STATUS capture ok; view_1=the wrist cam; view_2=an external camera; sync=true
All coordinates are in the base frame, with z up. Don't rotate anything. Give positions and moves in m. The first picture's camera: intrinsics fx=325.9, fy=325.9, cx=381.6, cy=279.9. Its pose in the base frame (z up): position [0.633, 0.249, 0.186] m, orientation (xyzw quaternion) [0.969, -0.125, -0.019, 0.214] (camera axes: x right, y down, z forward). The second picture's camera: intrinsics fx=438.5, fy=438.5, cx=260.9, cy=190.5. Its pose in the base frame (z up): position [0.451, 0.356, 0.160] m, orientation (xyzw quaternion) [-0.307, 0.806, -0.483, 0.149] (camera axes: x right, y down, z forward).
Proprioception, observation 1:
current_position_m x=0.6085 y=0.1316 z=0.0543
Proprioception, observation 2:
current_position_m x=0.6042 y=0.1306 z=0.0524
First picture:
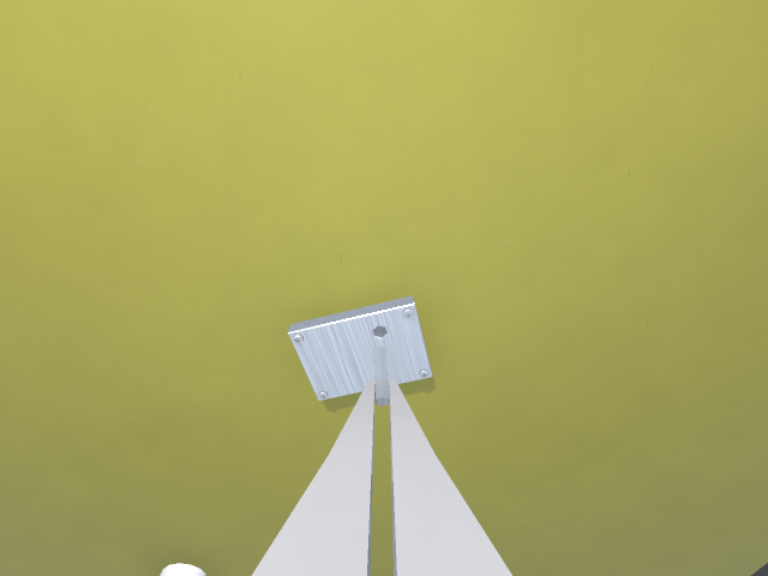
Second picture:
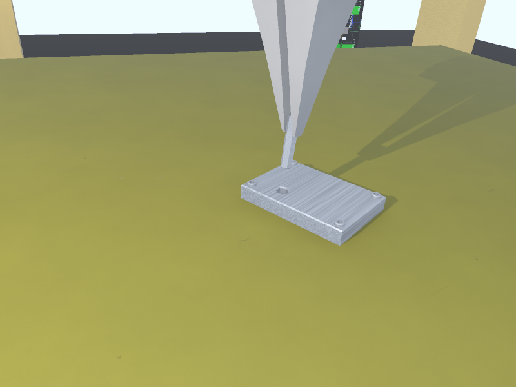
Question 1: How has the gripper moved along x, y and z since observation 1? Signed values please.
x=-0.0043 y=-0.0010 z=-0.0019
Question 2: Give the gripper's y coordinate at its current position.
0.1306
